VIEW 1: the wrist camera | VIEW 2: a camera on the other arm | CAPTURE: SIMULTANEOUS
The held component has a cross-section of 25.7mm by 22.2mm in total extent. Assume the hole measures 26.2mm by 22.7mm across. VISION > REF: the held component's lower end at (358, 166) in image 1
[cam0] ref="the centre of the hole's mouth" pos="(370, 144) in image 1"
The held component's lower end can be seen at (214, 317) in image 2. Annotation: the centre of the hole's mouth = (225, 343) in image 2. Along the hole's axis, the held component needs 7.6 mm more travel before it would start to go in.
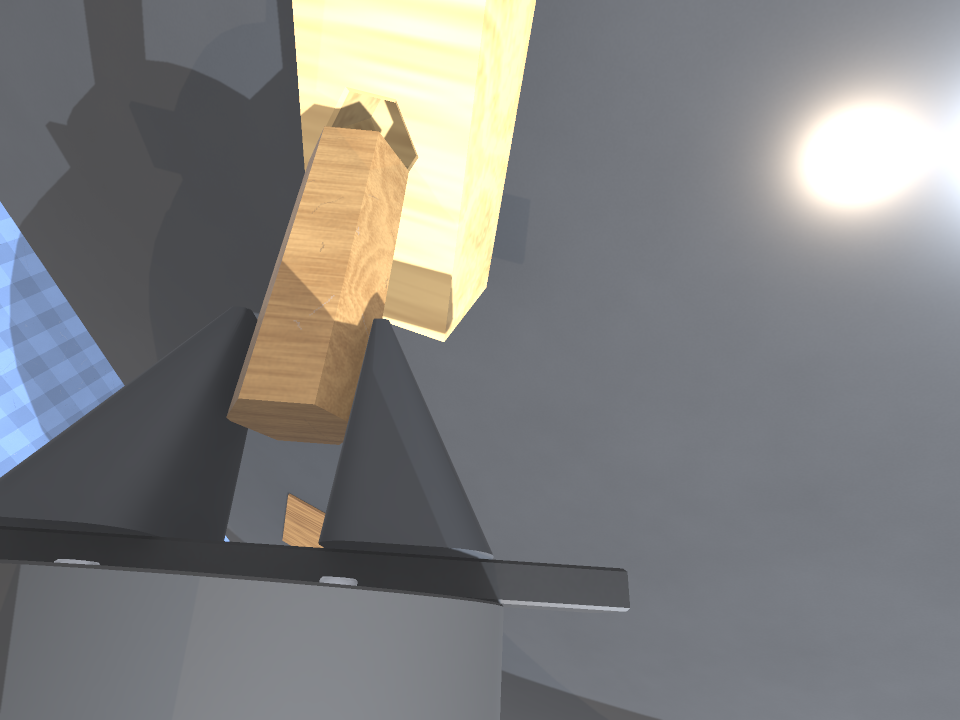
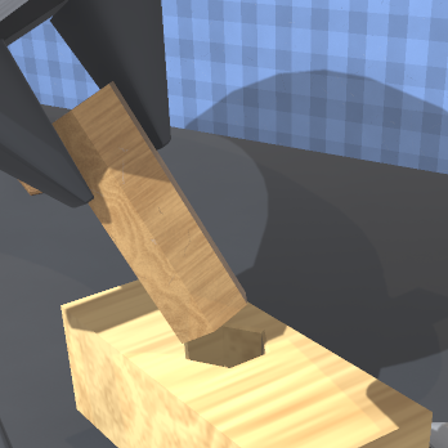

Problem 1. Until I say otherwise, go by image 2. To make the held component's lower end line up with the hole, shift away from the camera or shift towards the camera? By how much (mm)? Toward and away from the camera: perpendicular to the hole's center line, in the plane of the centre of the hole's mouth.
2.4 mm towards
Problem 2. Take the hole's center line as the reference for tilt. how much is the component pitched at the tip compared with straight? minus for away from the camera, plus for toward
+11°
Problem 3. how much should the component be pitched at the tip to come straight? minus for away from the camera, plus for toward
-11°
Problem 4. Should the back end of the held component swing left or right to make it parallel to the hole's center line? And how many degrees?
29° right
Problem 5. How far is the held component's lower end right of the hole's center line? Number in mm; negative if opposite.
-3.1
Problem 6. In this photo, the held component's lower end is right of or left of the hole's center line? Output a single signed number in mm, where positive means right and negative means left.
-3.1
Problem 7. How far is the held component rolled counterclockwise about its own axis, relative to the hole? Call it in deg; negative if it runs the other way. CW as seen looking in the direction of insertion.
0
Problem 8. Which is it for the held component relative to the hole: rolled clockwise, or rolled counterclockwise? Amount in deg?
0°
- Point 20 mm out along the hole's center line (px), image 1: (325, 162)
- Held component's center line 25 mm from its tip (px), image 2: (168, 246)
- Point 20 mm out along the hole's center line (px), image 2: (223, 282)
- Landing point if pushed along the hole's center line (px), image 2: (215, 340)
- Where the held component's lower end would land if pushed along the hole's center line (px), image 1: (374, 159)
